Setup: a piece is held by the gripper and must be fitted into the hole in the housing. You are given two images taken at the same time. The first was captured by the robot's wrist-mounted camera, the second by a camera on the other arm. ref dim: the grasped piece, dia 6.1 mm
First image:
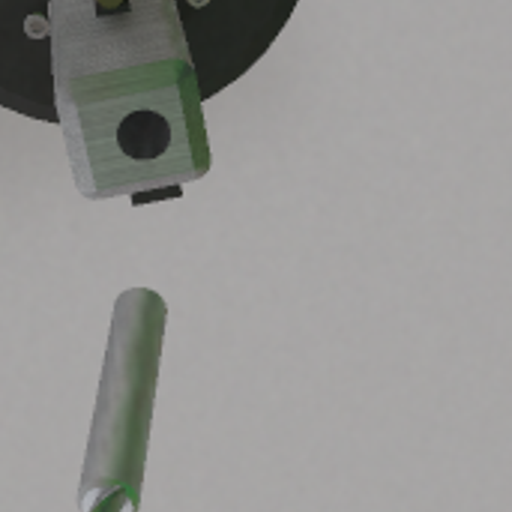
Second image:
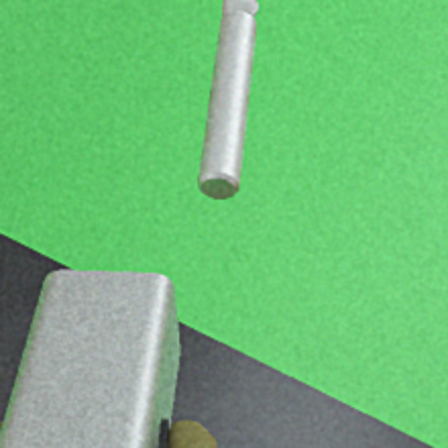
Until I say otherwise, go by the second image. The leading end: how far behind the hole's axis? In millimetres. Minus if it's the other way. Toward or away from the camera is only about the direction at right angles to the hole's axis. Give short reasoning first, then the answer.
The second image: leading end at (218, 189), hole at (116, 310)
The first image: leading end at (141, 307), hole at (143, 135)
Let g be the gap along the axis, d the offset away from the second image's camera, and s the offset to the right in the second image
s ≈ 10.9 mm
In the second image it looks 19.4 mm out along the axis: 0.75 g - 0.66 d + 0.04 s = 19.4
In the first image it looks -4.1 mm across the axis (right is positive): 0.98 d + 0.19 s = -4.1
Solving: g = 19.7 mm, d = -6.3 mm
So: -6.3
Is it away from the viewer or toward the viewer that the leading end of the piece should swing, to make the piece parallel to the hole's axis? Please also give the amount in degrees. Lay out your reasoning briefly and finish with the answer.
Leading end at (218, 189)
30 mm back along its center line: (236, 44)
If it were straight, that would be at (232, 70)
The difference has a component of 27.6 px toward the viewer
At about 5.22 px/mm, that's 27.6 / 5.22 = 5.3 mm
Its back end leans asin(5.3 / 30) = 10° that way, so its leading end points away from the viewer
So: Toward, 10°
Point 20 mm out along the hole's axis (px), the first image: (158, 208)
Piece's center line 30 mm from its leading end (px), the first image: (113, 472)
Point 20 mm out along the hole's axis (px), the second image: (137, 208)
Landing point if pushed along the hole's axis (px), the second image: (205, 290)
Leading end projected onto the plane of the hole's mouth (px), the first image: (128, 228)
